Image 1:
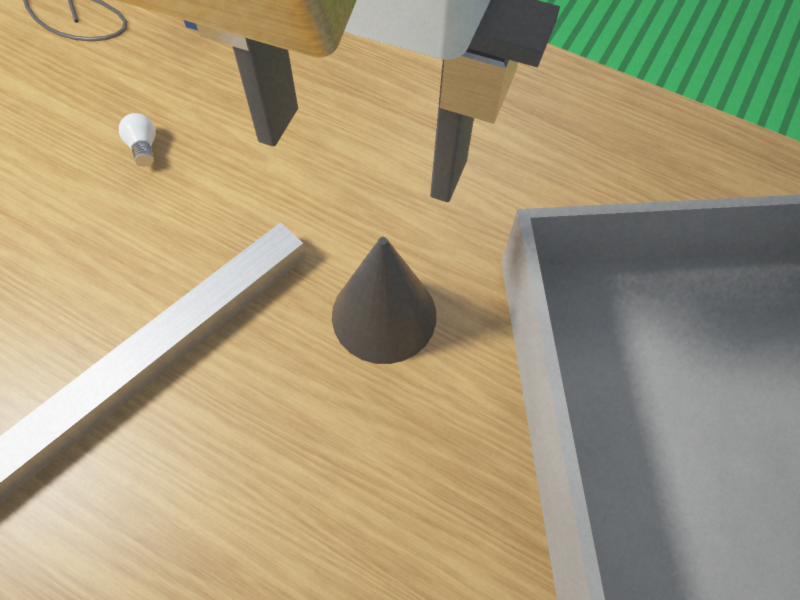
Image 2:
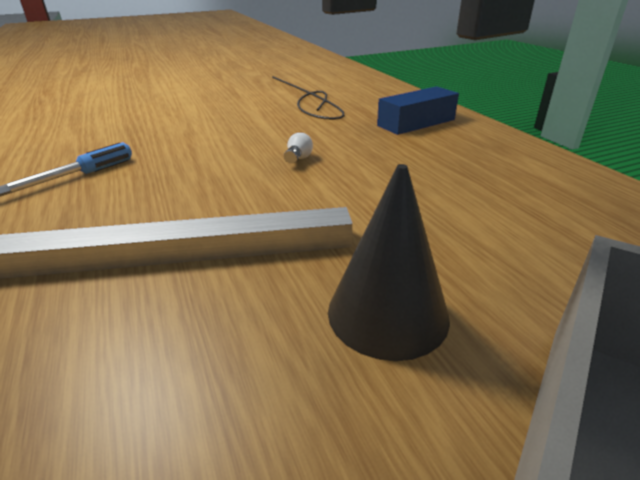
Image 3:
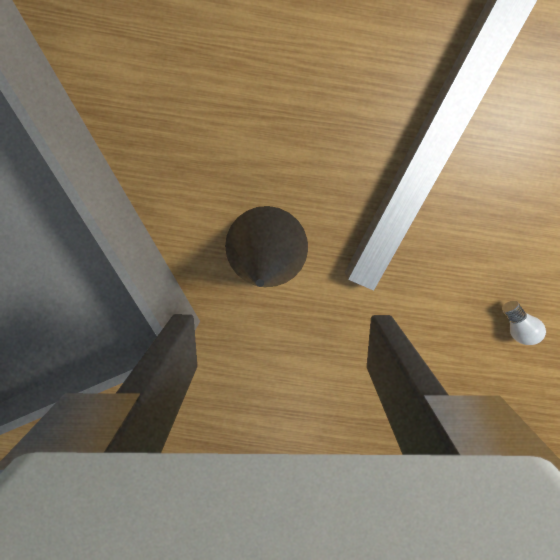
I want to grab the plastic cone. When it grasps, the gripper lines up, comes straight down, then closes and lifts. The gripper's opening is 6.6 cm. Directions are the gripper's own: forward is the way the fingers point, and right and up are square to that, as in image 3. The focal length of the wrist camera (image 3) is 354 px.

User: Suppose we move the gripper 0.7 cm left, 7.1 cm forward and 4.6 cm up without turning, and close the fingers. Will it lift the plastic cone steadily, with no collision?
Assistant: No.

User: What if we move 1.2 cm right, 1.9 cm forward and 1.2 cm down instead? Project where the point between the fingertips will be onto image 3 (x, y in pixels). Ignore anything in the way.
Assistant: (307, 345)

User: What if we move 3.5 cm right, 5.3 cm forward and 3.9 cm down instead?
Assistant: (344, 359)
